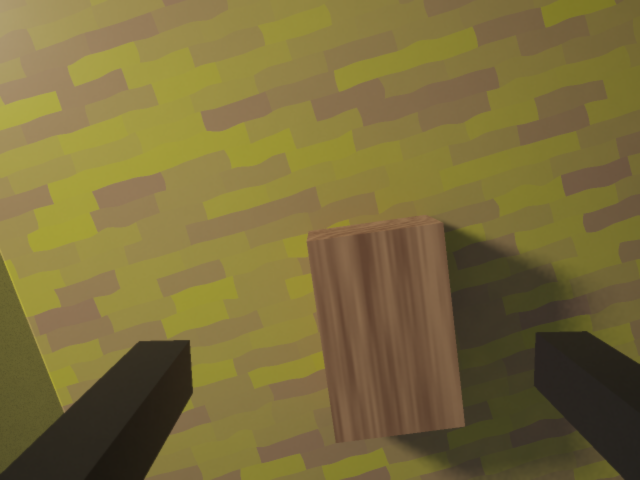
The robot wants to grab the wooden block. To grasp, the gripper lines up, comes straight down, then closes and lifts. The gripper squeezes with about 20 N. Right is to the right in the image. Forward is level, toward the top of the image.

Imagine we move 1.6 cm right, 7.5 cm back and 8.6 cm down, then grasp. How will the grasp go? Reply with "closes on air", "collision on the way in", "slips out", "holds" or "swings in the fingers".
closes on air
